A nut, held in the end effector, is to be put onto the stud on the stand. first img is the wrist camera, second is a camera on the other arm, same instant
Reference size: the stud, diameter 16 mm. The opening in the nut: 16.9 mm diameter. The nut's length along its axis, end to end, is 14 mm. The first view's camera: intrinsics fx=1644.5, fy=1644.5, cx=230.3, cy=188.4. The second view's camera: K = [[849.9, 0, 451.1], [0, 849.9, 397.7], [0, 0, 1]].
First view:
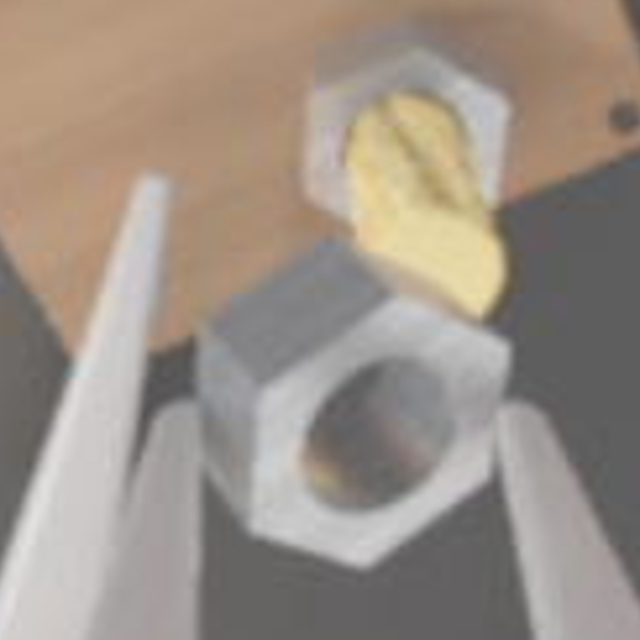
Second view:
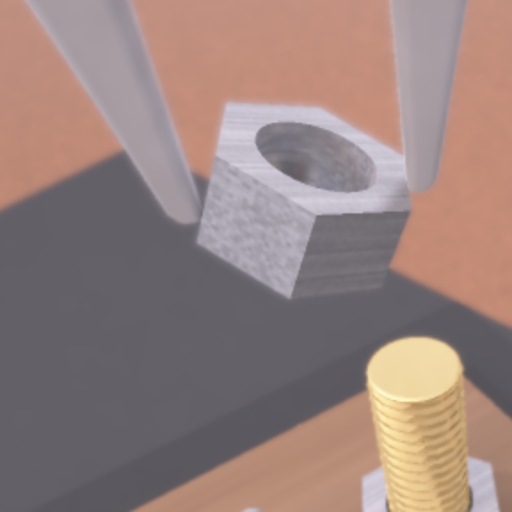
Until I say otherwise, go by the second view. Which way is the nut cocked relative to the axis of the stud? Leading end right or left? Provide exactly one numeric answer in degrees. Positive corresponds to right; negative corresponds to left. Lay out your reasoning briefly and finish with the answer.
Leading end at (293,238)
10 mm back along its center line: (311,178)
If it were straight, that would be at (279,176)
The difference has a component of 30.7 px right
At about 7.41 px/mm, that's 30.7 / 7.41 = 4.1 mm
Its back end leans asin(4.1 / 10) = 24° that way, so its leading end points left
Final answer: -24

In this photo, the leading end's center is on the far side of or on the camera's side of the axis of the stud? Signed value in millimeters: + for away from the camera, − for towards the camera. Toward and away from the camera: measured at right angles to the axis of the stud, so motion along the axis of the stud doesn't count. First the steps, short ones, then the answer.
The second view: leading end at (293,238), stud at (413,366)
The first view: leading end at (314,364), stud at (434,275)
Let g be the gap along the axis, d the offset away from the second view's camera, and s the offset to the right in the second view
s ≈ -14.8 mm
In the second view it looks 20.3 mm out along the axis: 0.74 g + 0.68 d + 0.05 s = 20.3
In the first view it looks 5.8 mm out along the axis: 0.49 g - 0.85 d + 0.21 s = 5.8
Solving: g = 24.9 mm, d = 3.9 mm
Final answer: 3.9

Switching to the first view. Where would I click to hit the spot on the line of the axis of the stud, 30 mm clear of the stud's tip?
(469,423)

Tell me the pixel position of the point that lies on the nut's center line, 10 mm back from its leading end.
(362,416)

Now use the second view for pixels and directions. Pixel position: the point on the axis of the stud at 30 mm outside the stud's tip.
(395,207)

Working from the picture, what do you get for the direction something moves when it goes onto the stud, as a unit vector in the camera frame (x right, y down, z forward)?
[0.05, 0.71, 0.71]

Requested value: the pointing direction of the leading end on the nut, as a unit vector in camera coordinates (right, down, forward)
[-0.36, 0.70, 0.62]

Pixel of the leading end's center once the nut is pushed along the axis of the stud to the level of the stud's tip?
(321,365)

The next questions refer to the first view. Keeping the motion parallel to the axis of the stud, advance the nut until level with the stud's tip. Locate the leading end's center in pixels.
(303,247)
